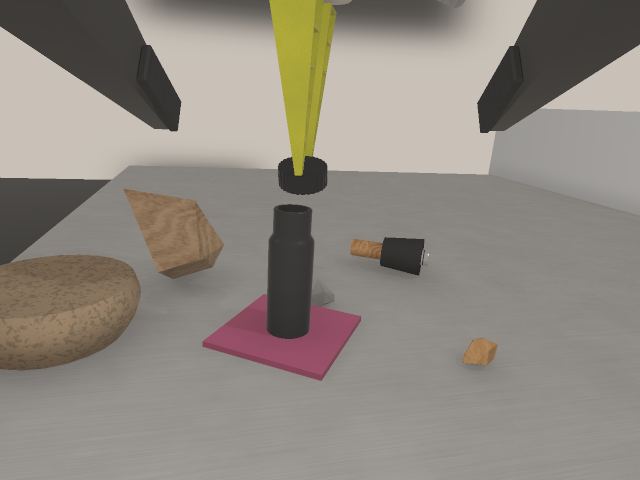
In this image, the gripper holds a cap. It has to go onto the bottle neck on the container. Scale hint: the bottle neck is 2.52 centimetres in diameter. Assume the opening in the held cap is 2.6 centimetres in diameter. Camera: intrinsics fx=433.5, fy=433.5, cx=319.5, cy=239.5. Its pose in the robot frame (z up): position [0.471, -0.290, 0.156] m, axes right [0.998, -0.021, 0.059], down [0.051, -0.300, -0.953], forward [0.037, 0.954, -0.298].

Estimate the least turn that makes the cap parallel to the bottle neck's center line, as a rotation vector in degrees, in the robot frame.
[-18, 3, 0]

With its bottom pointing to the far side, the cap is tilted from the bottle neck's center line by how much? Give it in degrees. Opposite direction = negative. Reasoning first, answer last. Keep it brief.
If it were straight, the cap would be seen about 80° from end-on
It's seen about 62° from end-on
Its upper end leans 80 - 62 = 18° to the near side, so its bottom points to the far side
Answer: 18

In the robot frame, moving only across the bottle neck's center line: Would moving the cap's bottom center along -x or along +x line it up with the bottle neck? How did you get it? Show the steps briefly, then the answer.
Move right ≈ -5.6 mm, along [1.00, 0.02, 0.00]
Move to the far side ≈ 0.0 mm, along [-0.02, 1.00, 0.00]
x: -5.6 × 1.0 + 0.0 × -0.02 = -5.6 mm
Answer: -x

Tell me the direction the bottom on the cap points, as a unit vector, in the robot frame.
[0.05, 0.30, -0.95]

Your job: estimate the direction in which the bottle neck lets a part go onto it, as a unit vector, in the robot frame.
[0.00, 0.00, -1.00]

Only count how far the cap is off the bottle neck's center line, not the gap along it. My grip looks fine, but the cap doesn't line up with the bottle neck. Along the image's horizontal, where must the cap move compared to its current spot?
To the left of it.

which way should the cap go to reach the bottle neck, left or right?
left

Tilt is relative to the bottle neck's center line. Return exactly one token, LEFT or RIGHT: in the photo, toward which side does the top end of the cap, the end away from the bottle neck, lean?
LEFT

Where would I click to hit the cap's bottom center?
(302, 183)

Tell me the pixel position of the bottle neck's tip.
(293, 208)

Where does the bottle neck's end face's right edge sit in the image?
(311, 209)

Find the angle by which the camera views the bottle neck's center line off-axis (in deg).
77

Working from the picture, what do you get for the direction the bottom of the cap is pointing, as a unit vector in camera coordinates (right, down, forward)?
[-0.01, 0.82, 0.57]

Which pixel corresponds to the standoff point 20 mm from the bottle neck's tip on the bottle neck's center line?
(294, 177)

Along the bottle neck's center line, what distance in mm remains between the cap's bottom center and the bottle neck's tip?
16.8 mm

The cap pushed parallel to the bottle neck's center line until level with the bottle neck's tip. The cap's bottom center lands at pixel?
(301, 208)

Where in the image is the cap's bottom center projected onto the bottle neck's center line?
(294, 182)
